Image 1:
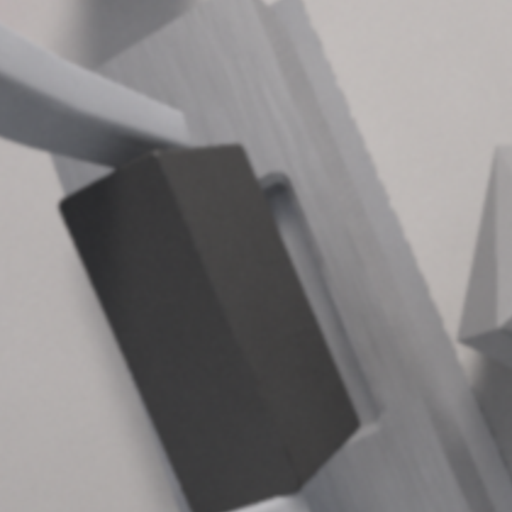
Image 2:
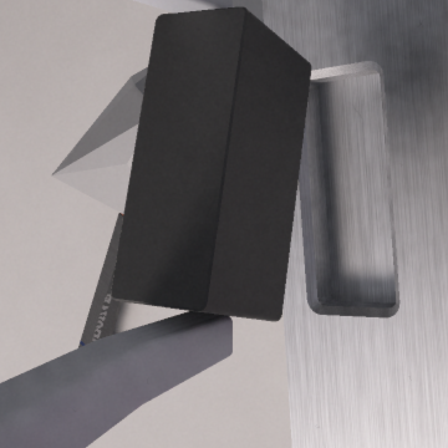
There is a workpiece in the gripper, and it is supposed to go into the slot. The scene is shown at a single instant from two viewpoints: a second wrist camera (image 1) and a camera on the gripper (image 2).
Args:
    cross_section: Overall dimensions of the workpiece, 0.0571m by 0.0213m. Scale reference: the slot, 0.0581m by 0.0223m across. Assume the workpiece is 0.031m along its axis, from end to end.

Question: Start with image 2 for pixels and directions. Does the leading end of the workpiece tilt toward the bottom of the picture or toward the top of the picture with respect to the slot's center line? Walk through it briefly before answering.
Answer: Leading end at (254, 186)
30 mm back along its center line: (179, 152)
If it were straight, that would be at (159, 191)
The difference has a component of 37.5 px toward the top of the picture
At about 5.3 px/mm, that's 37.5 / 5.3 = 7.1 mm
Its back end leans asin(7.1 / 30) = 14° that way, so its leading end points toward the bottom of the picture
=> Down
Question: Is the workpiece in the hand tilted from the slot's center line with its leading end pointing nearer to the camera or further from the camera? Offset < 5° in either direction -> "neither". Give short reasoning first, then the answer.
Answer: Leading end at (254, 186)
30 mm back along its center line: (179, 152)
If it were straight, that would be at (159, 191)
The difference has a component of 17.9 px nearer to the camera
At about 3.91 px/mm, that's 17.9 / 3.91 = 4.6 mm
Its back end leans asin(4.6 / 30) = 9° that way, so its leading end points further from the camera
=> Further
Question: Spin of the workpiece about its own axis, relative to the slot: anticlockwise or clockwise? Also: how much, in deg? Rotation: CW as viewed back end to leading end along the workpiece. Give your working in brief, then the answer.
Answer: Across its leading end, its midline runs from (237, 315) to (270, 65)
Matched to the slot, that would run from (246, 315) to (262, 66)
So it's rolled about 4° clockwise
=> Clockwise, 4°
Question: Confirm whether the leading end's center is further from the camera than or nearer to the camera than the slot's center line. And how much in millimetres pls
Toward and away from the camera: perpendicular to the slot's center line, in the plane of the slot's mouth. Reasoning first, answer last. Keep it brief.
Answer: Image 2: leading end at (254, 186), slot at (343, 190)
Image 1: leading end at (255, 305), slot at (284, 316)
Let g be the gap along the axis, d the offset away from image 2's camera, and s the offset downward in image 2
s ≈ -2.4 mm
In image 2 it looks 19.4 mm out along the axis: 0.51 g + 0.86 d + 0.01 s = 19.4
In image 1 it looks 5.6 mm out along the axis: 0.36 g - 0.76 d + 0.54 s = 5.6
Solving: g = 29.7 mm, d = 5.0 mm
=> Further, 5.0 mm
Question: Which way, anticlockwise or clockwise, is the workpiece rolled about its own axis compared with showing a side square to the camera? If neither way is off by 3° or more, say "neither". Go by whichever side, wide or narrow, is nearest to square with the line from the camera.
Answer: Anticlockwise
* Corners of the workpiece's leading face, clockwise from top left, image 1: (153, 187), (240, 142), (361, 426), (269, 456)
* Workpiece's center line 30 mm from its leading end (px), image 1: (177, 343)
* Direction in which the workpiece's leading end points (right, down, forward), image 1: [0.38, -0.22, 0.90]
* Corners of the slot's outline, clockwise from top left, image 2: (298, 80), (375, 67), (392, 309), (313, 306)
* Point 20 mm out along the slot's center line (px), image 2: (299, 194)
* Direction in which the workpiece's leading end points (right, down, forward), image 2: [0.46, 0.24, 0.86]
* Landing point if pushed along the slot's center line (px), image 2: (326, 182)
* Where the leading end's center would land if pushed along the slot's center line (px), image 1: (308, 316)
